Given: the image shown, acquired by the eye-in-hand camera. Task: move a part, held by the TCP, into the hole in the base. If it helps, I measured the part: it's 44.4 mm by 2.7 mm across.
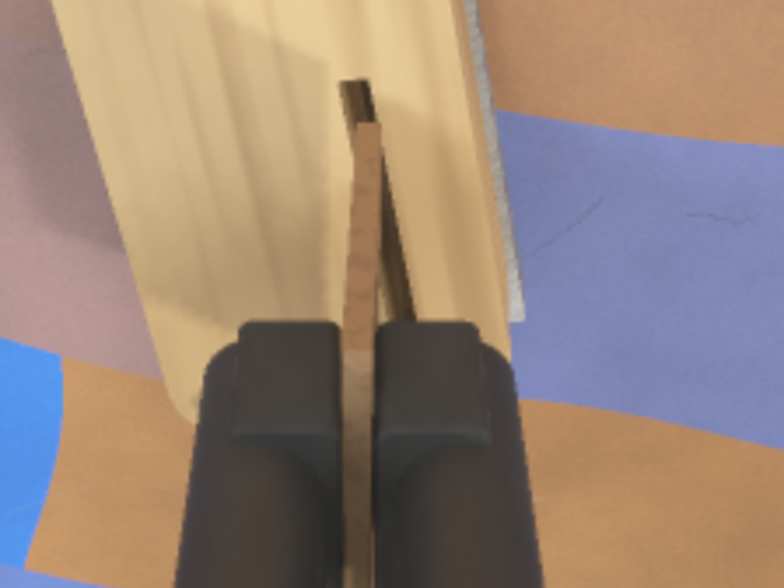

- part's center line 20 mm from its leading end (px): [362, 404]
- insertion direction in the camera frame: [0.08, -0.43, 0.90]
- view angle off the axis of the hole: 37.4 degrees
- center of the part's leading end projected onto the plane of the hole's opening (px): [372, 243]
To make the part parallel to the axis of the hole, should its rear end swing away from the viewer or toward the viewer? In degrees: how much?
away, 1.0 degrees
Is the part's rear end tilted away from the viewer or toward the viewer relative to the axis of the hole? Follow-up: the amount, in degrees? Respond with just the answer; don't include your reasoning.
toward, 1.0 degrees
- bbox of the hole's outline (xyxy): [336, 78, 429, 383]
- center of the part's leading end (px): [368, 283]
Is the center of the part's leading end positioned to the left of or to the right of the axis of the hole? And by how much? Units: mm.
left, 1.5 mm
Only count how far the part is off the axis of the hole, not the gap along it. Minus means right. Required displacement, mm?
-1.5 mm
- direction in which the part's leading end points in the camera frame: [0.05, -0.42, 0.91]
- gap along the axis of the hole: 7.5 mm
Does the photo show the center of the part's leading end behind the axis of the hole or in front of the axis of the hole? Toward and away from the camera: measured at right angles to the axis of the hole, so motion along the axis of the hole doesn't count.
behind
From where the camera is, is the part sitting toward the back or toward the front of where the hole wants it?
back
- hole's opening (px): [385, 239]
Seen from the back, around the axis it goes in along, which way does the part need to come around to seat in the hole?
Counterclockwise
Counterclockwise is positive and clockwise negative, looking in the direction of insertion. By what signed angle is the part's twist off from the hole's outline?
-9.9°
